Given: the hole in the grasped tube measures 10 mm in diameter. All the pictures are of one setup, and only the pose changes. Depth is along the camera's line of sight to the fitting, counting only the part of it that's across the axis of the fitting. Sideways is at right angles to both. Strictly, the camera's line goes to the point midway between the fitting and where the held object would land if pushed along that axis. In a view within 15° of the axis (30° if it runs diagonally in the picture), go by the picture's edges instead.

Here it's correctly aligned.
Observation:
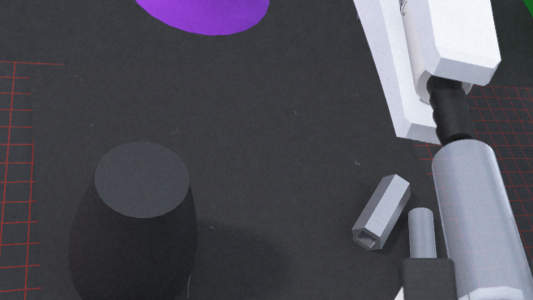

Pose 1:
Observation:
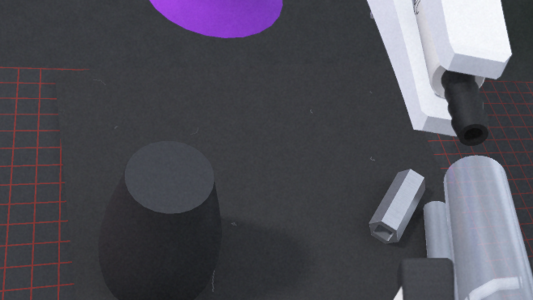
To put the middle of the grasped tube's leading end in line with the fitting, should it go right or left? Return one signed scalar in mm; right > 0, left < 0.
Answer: 2.5
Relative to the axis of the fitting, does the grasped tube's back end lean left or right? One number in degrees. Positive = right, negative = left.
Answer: -2
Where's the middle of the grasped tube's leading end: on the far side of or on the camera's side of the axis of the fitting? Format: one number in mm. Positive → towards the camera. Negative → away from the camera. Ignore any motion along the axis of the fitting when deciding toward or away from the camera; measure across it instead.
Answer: -1.0
